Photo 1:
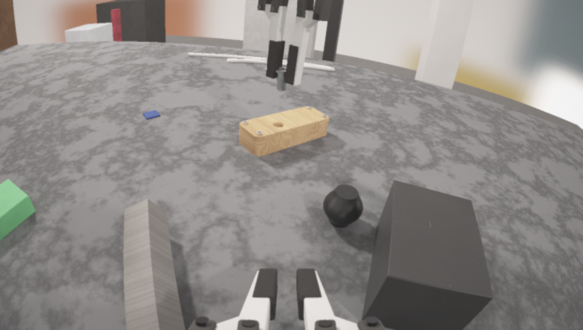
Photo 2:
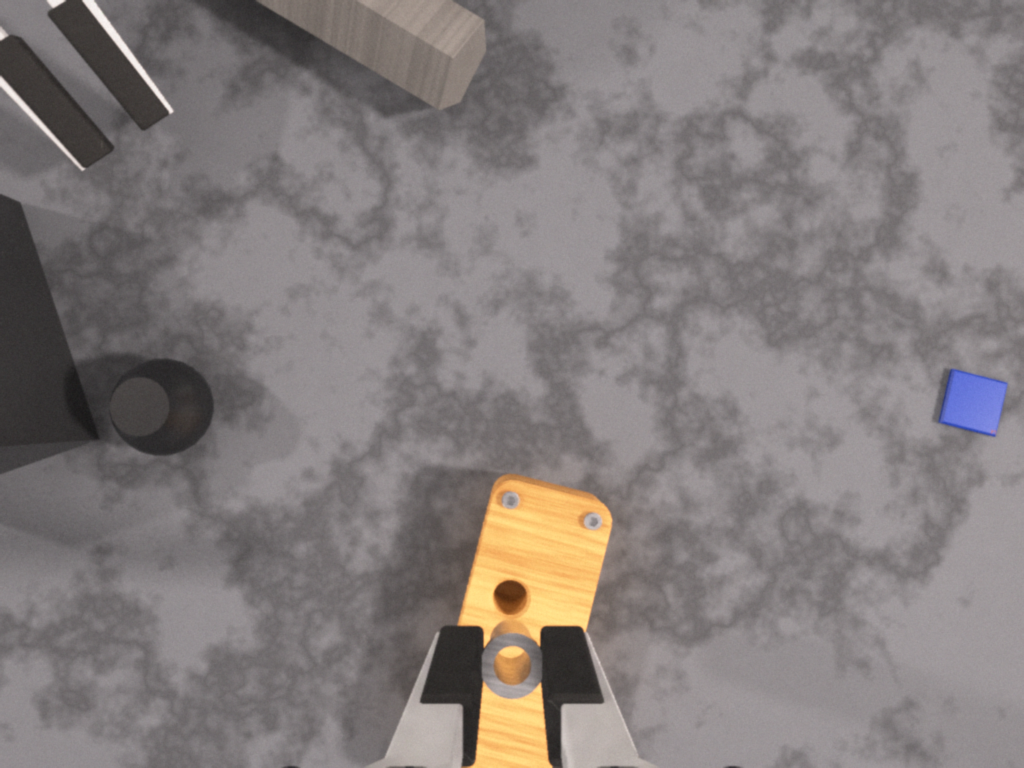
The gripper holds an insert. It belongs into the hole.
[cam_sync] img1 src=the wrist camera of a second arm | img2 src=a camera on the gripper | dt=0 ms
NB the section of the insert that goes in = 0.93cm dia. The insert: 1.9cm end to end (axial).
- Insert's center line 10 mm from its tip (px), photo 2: (511, 653)
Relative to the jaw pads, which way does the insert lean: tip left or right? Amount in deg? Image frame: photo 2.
1.2 deg left
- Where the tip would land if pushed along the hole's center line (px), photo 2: (509, 598)
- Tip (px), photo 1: (282, 89)
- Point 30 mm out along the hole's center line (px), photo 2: (510, 633)
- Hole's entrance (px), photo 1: (278, 124)
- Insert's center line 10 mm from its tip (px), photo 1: (282, 78)
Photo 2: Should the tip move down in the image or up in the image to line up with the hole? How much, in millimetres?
0.0 mm
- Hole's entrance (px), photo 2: (510, 598)
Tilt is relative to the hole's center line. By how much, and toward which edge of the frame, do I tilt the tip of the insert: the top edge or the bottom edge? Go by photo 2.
3.7° toward the top edge
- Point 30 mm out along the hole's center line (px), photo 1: (281, 94)
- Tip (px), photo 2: (510, 640)
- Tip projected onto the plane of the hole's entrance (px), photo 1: (278, 124)
